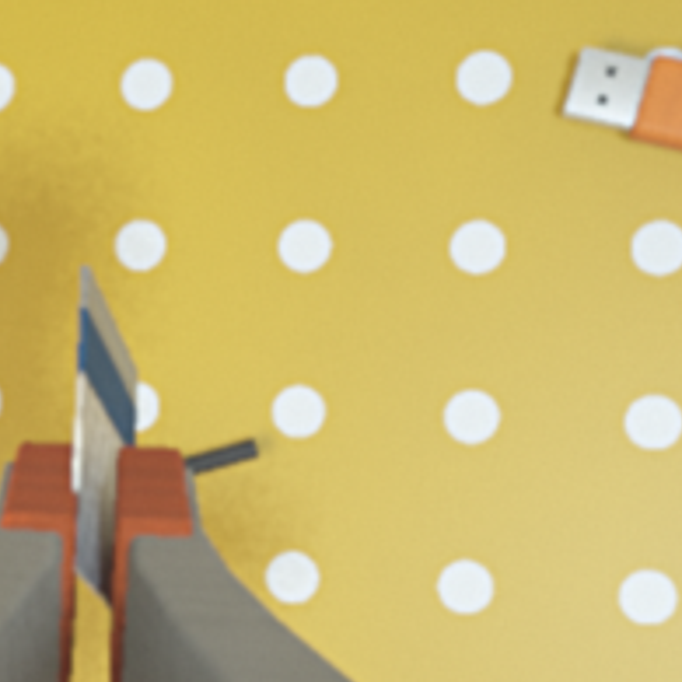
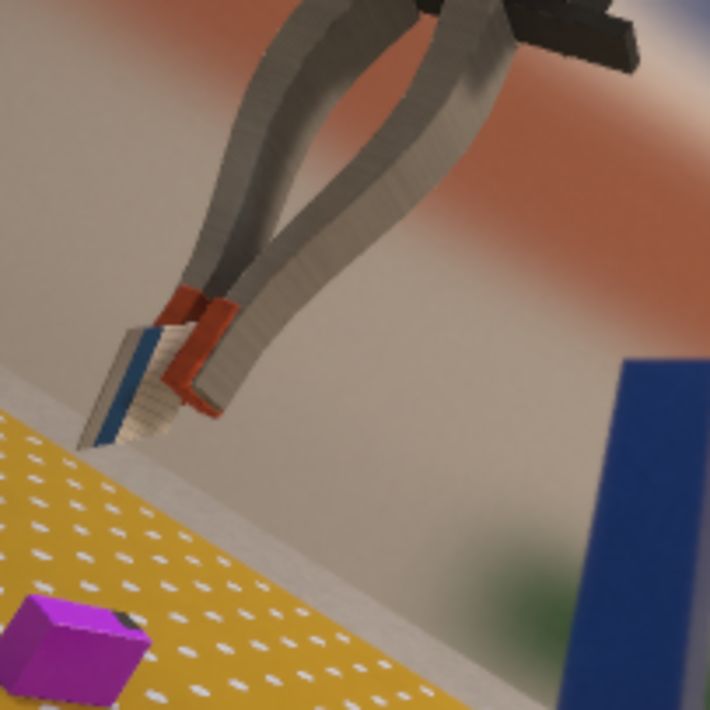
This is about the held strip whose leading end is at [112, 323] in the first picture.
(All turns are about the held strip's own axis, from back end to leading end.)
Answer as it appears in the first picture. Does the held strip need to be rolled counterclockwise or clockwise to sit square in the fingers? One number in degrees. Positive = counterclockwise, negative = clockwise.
-11

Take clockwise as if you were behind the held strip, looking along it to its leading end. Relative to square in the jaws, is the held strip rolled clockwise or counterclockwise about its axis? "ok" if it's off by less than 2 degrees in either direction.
counterclockwise

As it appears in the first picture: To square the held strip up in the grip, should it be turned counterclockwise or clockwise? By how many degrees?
clockwise, 11 degrees
